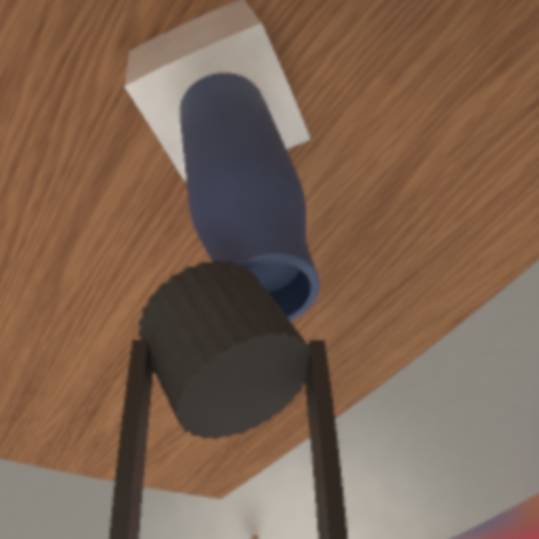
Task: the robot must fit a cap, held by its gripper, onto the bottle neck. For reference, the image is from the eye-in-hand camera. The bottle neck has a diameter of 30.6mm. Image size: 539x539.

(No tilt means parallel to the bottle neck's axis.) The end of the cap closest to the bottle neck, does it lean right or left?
It leans left.
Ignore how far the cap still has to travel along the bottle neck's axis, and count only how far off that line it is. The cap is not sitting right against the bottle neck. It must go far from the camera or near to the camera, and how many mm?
Far from the camera, by 3.9 mm.
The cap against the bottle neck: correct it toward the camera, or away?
away
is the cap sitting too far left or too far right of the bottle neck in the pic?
too far left
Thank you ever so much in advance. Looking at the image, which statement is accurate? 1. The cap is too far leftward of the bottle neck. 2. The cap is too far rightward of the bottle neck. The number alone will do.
1
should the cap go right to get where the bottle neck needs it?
yes
